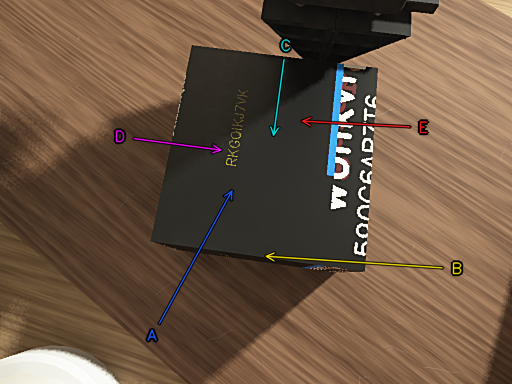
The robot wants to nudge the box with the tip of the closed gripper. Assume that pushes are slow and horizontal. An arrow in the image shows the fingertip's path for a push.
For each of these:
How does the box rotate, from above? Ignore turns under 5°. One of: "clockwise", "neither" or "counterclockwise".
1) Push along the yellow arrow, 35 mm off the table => clockwise
